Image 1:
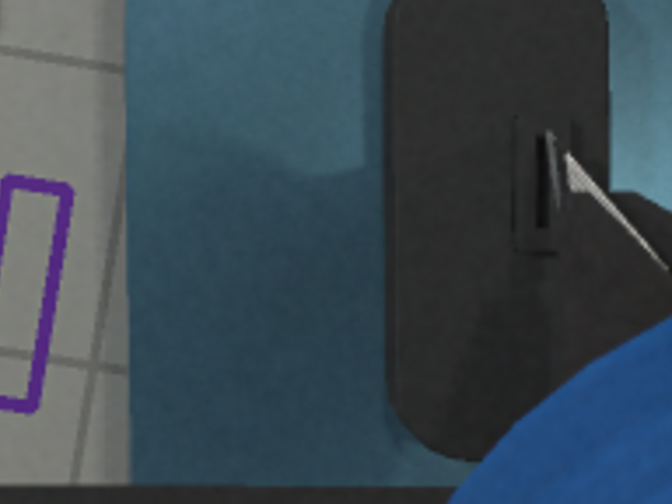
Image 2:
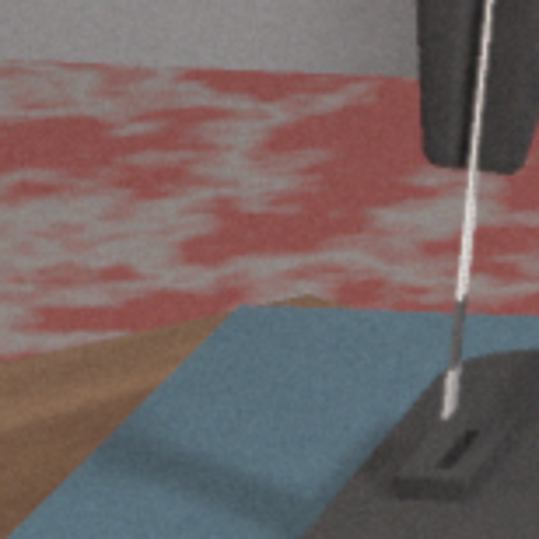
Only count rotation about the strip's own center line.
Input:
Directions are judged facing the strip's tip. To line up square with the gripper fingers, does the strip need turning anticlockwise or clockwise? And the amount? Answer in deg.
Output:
11 deg anticlockwise
